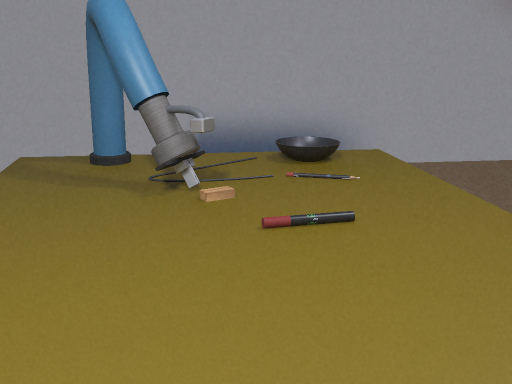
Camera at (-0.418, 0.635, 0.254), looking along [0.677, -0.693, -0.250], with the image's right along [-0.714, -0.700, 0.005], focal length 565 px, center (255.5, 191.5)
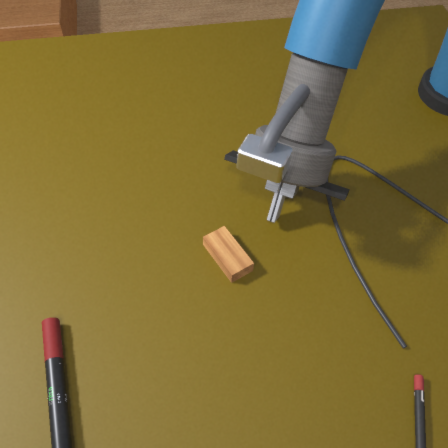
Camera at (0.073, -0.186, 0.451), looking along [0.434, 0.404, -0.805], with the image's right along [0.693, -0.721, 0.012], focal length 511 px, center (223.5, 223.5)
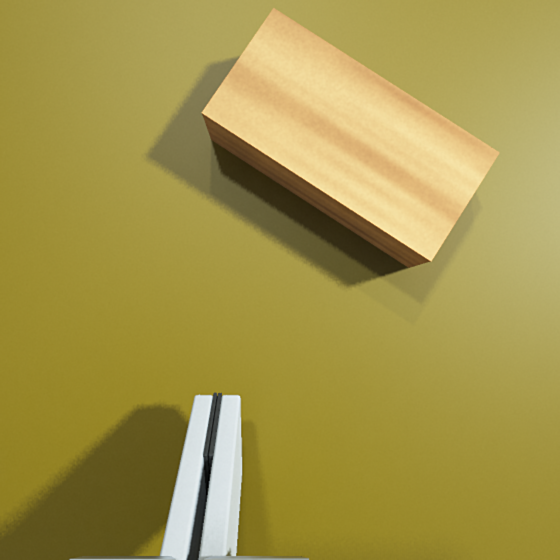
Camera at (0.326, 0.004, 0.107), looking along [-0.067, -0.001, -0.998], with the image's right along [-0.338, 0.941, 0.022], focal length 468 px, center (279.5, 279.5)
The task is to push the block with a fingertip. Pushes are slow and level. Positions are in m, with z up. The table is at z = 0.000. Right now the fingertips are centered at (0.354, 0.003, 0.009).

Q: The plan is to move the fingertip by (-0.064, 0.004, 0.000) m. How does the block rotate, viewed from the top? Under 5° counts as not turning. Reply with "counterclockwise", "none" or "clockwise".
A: none

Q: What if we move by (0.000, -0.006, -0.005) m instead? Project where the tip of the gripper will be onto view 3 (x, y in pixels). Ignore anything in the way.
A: (197, 417)

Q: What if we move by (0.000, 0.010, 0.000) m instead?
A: (263, 448)

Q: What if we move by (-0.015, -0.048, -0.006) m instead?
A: (42, 287)
